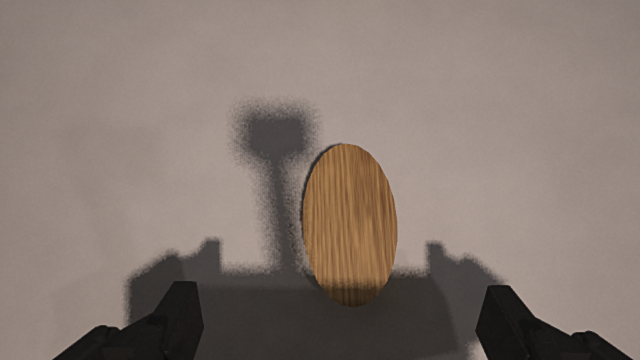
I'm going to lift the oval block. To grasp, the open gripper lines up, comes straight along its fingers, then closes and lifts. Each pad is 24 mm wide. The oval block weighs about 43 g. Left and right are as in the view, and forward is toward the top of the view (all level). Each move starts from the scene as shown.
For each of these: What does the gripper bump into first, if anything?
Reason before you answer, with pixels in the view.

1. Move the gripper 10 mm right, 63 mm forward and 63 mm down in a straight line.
Path of the gripper's tip: (341, 307) to (349, 181)
Height above the table: 64 mm to 0 mm
After 80 mm, a finger hits the table at (240, 207).
Answer: The table

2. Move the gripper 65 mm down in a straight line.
Path of the gripper's tip: (341, 307) to (333, 295)
Height above the table: 64 mm to -2 mm
After 56 mm, a finger hits the table at (219, 311).
Answer: The table
